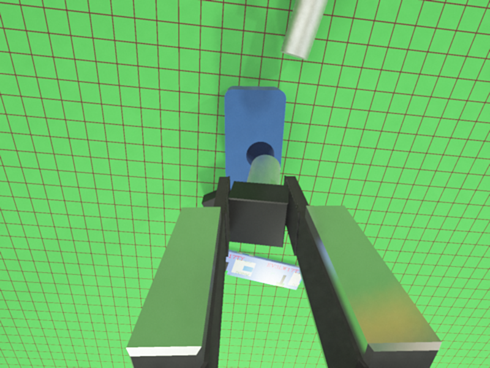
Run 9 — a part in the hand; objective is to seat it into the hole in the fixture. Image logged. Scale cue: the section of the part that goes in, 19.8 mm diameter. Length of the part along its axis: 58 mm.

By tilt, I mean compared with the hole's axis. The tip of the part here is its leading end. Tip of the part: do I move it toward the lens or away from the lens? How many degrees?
Away from the lens, 4°
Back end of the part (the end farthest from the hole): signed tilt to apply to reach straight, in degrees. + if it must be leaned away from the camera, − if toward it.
-4°
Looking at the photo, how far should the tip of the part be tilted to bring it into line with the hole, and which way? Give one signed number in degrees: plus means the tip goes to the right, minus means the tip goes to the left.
-10°
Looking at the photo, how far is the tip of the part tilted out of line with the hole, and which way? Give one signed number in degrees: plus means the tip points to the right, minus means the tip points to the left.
10°
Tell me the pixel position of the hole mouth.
(260, 155)
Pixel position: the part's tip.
(265, 168)
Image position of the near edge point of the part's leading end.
(262, 155)
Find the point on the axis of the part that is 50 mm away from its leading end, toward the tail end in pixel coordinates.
(258, 213)
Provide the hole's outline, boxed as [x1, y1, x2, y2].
[246, 141, 274, 168]
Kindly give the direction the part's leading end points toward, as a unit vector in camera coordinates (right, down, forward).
[0.14, -0.52, 0.84]
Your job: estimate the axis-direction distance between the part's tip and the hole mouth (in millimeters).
25.9 mm
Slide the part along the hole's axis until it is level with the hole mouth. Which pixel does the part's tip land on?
(262, 155)
